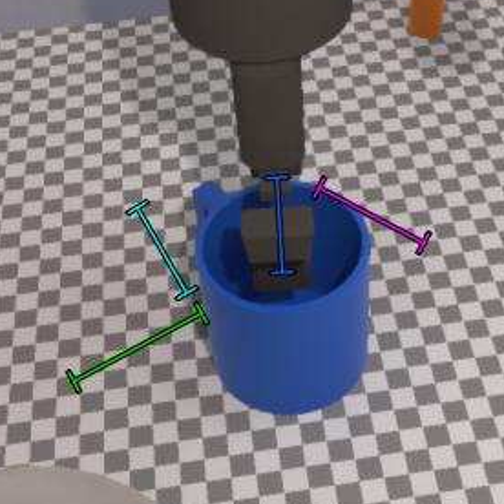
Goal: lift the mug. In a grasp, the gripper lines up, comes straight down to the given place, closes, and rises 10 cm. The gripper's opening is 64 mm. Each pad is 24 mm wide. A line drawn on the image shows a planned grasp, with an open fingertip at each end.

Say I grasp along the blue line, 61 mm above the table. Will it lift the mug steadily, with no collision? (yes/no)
yes
